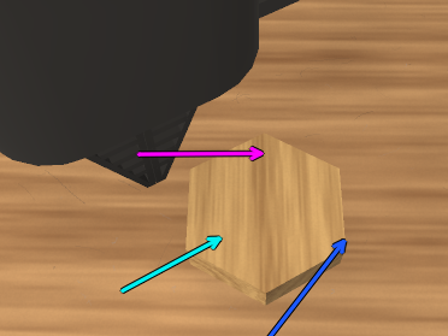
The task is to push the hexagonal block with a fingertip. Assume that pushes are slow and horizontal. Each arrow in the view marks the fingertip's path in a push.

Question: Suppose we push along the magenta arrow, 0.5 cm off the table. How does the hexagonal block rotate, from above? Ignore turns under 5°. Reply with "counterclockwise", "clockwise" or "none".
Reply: clockwise
